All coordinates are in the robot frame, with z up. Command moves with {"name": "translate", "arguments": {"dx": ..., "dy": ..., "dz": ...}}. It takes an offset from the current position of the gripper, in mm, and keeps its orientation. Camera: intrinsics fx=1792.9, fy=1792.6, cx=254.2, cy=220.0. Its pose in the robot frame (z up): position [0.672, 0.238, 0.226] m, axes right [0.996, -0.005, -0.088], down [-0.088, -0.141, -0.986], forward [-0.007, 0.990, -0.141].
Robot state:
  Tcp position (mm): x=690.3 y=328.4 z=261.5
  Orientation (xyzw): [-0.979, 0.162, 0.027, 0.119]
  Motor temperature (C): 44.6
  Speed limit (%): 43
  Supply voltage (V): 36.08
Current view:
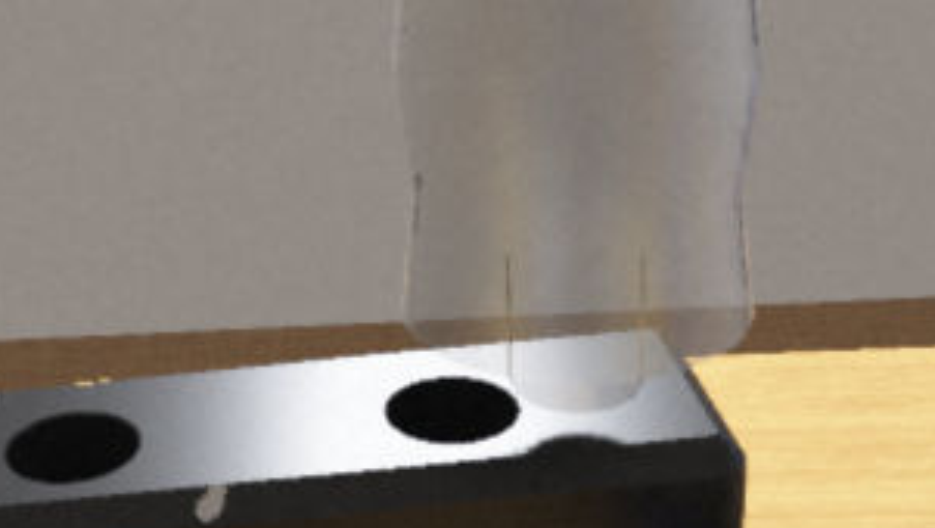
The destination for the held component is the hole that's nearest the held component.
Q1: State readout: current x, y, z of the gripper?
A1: x=690.3 y=328.4 z=261.5
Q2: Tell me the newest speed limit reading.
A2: 43%
